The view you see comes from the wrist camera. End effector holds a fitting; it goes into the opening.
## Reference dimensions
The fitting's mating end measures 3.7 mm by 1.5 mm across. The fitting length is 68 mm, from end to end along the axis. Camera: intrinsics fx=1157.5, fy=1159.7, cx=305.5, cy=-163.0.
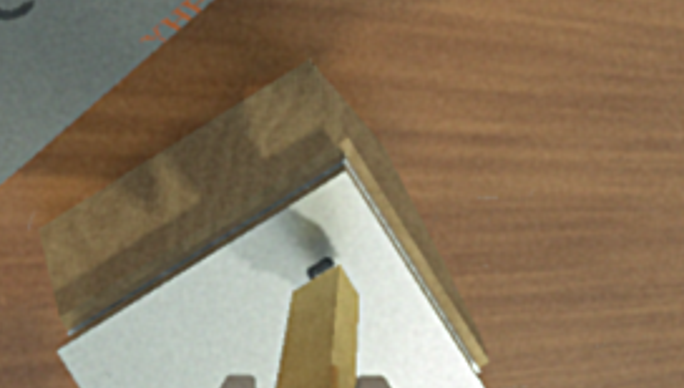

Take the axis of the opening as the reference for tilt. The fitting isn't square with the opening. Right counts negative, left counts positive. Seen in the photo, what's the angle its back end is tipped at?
2.5°

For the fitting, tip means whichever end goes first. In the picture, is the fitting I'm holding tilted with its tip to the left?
No

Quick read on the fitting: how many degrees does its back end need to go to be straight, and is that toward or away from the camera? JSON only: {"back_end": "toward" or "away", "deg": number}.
{"back_end": "toward", "deg": 1.7}

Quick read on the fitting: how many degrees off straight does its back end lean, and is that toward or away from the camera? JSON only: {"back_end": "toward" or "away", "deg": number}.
{"back_end": "away", "deg": 1.7}

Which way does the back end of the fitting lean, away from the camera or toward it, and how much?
Away from the camera, 1.7 degrees.

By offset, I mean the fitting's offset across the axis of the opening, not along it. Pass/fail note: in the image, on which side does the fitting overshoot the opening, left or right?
Right
